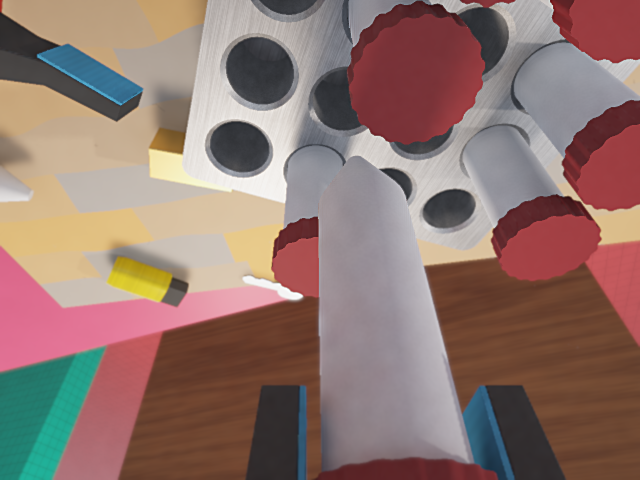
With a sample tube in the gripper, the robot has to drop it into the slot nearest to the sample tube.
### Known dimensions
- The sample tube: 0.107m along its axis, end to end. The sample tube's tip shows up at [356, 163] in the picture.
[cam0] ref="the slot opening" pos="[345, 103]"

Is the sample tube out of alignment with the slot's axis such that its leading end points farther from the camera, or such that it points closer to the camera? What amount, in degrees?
0 deg

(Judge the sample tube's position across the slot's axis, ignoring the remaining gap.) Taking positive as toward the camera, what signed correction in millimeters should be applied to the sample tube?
+1.7 mm

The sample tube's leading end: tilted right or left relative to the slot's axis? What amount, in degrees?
0 deg

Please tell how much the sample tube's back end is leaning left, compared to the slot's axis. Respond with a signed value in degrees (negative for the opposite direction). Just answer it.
0

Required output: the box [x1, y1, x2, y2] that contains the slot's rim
[312, 71, 378, 132]

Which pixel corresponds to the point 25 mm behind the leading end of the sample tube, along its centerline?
[362, 211]

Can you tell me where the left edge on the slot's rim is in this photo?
[313, 109]

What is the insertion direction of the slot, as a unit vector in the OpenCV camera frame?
[0.00, -0.69, 0.72]

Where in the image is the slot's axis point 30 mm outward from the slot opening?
[350, 143]

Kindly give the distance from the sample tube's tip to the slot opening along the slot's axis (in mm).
40.6

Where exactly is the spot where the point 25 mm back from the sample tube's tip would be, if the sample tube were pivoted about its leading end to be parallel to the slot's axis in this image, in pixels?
[362, 211]

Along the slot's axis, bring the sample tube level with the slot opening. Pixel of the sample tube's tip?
[348, 107]
